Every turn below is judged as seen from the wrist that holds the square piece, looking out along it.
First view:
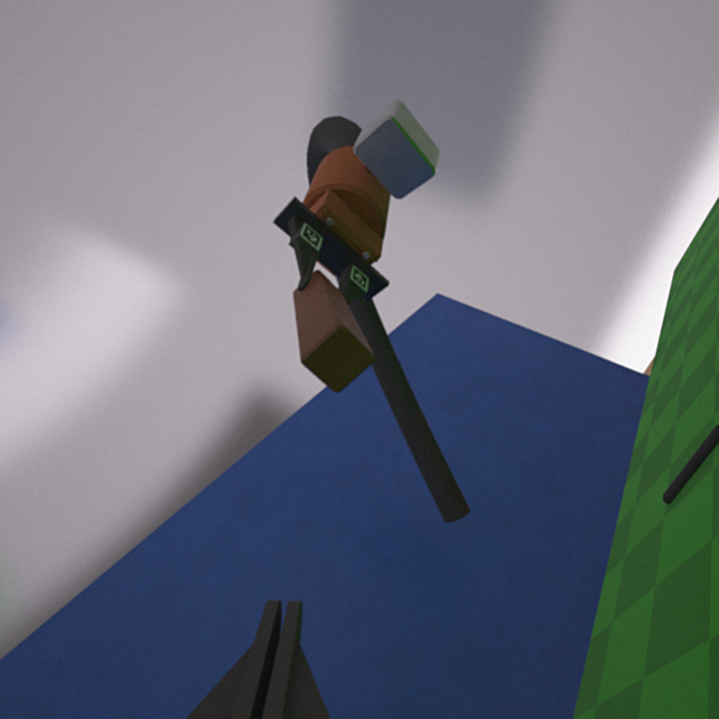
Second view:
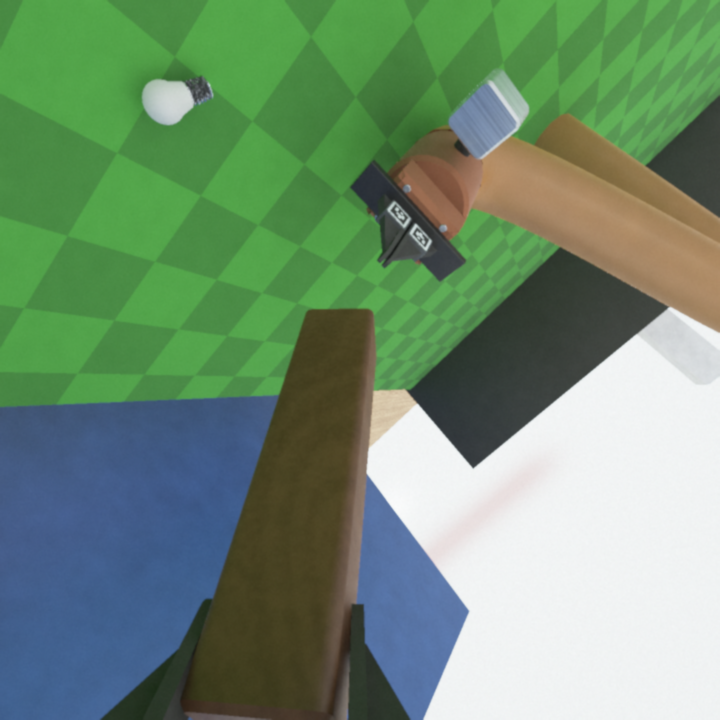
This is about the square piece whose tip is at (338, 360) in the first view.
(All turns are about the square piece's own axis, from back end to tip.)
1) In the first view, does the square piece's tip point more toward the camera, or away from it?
toward
